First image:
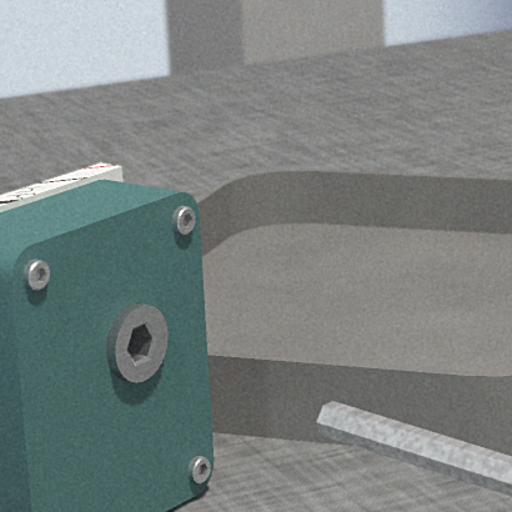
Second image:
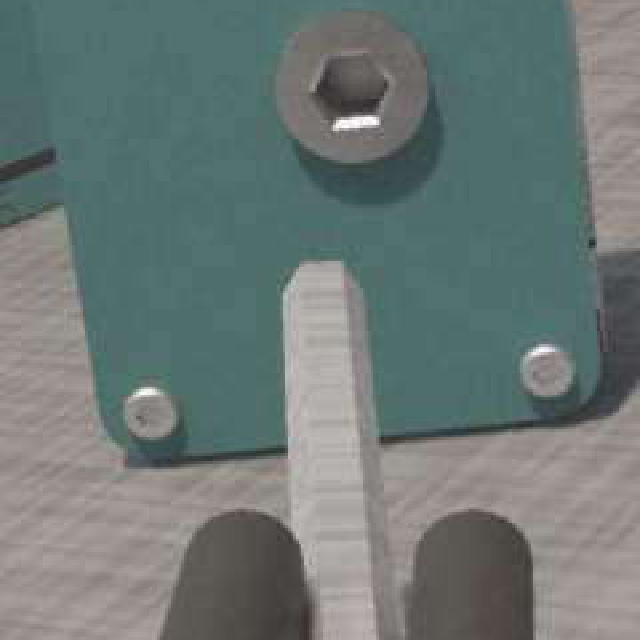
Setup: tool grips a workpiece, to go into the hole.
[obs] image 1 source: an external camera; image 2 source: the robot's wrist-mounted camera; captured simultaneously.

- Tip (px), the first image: (324, 417)
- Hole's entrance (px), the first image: (142, 343)
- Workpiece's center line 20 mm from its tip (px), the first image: (422, 448)
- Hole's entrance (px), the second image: (351, 88)
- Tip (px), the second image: (322, 291)
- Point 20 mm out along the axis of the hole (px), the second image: (342, 144)
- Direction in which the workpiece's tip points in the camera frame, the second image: [-0.10, -0.40, 0.91]
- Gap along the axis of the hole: 44 mm
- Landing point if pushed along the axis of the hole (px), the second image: (345, 146)
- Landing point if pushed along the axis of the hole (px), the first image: (139, 373)
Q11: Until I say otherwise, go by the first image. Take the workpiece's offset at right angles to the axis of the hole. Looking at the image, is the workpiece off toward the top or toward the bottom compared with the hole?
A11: It's off toward the bottom of the image.
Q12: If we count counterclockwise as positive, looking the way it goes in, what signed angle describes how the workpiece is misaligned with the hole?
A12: -6°
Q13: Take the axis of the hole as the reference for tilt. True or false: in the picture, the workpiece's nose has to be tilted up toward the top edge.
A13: False
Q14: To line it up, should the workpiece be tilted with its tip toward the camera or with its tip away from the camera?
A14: Tilt it 6° with its tip away from the camera.
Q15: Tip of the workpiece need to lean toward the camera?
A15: No
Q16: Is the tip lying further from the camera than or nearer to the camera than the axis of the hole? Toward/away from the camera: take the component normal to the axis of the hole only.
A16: Further
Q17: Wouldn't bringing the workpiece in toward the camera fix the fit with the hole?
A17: Yes
